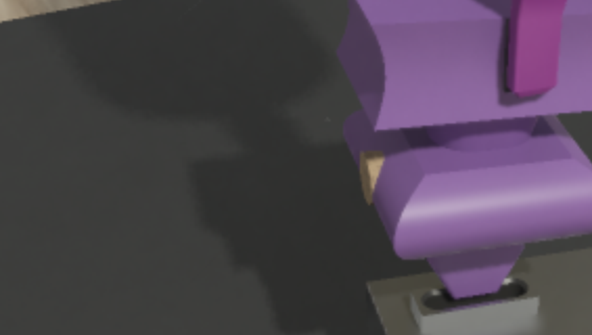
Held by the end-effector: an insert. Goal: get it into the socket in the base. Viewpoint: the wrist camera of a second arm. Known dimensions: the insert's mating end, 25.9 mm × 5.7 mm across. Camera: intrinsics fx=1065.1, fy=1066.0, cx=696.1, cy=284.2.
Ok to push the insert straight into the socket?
Yes. It's lined up and straight, so guide it straight in.
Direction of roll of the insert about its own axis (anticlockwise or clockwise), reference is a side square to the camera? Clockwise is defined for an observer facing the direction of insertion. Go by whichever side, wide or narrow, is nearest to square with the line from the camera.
anticlockwise
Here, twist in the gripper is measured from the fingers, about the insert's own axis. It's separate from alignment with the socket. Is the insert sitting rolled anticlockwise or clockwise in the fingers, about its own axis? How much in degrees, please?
10° clockwise
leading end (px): x=474, y=291
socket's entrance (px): x=475, y=293
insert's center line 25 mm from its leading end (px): x=477, y=213
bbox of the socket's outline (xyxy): [424, 280, 524, 307]
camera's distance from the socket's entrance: 29.2 cm
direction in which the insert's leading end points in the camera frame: [-0.14, 0.80, 0.58]
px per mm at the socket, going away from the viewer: 2.2
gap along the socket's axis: 0.000 m
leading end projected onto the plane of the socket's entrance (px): x=474, y=292
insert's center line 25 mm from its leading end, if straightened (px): x=477, y=213
